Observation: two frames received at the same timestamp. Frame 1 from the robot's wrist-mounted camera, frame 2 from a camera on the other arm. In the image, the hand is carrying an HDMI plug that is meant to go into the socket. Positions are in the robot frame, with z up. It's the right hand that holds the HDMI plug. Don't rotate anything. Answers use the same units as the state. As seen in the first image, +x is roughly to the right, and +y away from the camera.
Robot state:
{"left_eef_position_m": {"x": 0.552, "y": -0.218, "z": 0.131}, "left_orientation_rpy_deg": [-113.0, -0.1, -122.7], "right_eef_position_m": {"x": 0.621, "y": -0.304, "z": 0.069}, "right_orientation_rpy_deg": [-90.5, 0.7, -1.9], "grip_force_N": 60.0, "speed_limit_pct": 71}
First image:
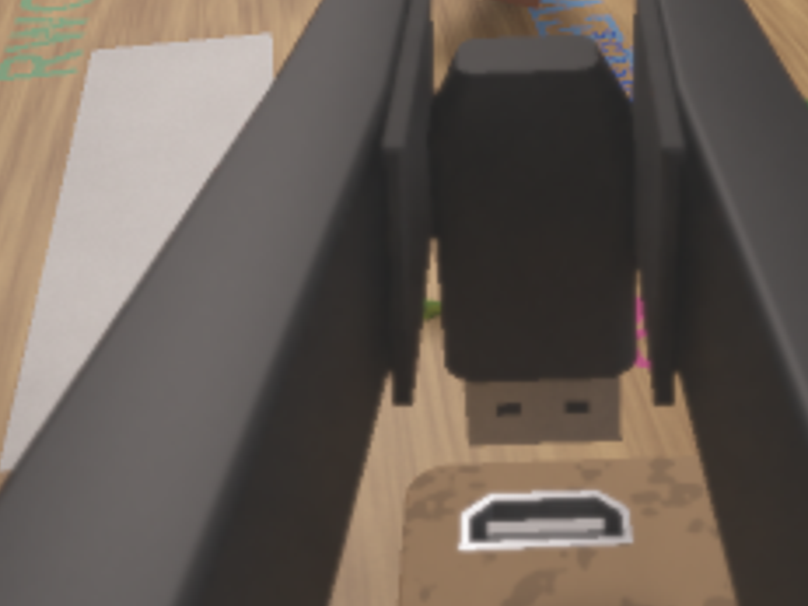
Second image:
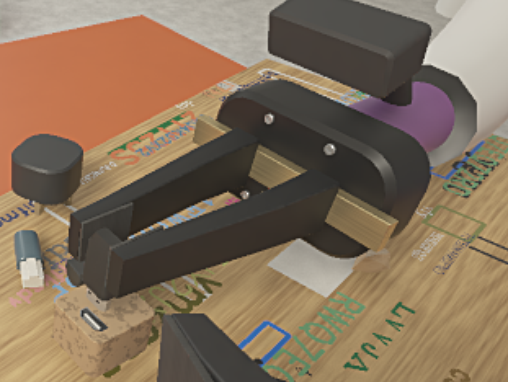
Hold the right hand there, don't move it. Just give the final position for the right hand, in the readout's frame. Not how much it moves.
{"x": 0.621, "y": -0.304, "z": 0.069}
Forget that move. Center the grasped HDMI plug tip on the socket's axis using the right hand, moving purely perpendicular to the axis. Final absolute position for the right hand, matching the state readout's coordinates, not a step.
{"x": 0.621, "y": -0.303, "z": 0.069}
